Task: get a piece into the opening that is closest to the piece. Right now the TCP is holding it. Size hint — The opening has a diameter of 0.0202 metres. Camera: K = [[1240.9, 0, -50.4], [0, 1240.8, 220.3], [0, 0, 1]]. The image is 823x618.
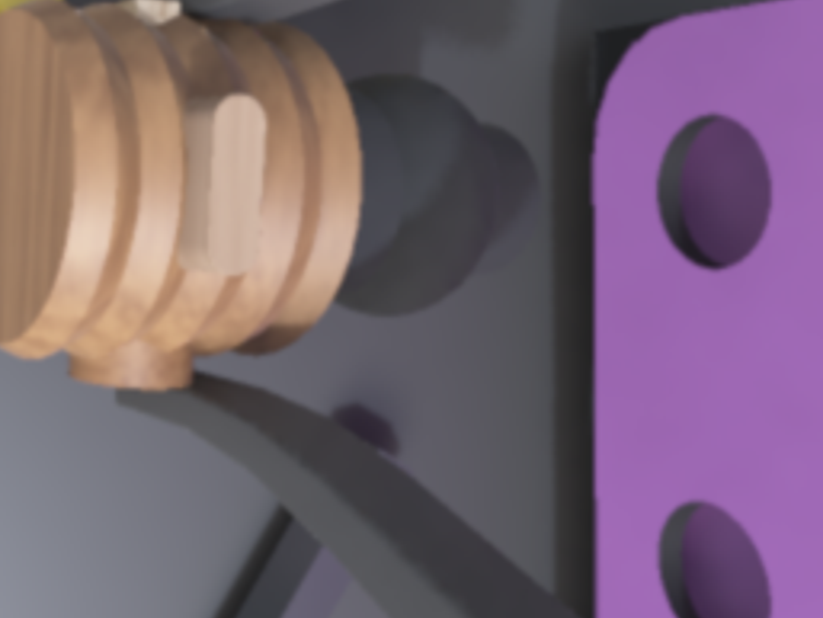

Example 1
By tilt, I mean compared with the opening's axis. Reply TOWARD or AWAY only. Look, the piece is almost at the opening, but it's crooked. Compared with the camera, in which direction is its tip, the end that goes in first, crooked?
AWAY
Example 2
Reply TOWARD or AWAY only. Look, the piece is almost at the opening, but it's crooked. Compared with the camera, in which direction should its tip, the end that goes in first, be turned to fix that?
TOWARD
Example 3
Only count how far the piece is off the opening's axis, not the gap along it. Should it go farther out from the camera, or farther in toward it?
Farther in toward the camera, 4.5 mm.
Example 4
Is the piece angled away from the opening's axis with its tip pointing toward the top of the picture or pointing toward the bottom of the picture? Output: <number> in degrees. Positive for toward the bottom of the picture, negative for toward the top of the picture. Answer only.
4
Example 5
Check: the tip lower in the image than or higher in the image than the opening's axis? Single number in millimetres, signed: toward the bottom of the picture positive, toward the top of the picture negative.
0.0
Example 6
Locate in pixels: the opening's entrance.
(710, 192)
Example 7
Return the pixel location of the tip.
(481, 199)
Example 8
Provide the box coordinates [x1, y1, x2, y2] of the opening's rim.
[657, 114, 771, 269]
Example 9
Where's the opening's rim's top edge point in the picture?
(708, 114)
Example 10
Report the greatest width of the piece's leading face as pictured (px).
145
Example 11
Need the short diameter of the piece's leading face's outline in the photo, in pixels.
111
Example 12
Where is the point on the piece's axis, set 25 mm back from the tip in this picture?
(324, 192)
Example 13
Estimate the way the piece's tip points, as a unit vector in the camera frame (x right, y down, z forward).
[0.93, 0.03, 0.37]
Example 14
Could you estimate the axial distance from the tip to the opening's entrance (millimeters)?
29.0
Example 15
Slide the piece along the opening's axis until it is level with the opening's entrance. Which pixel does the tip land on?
(685, 193)
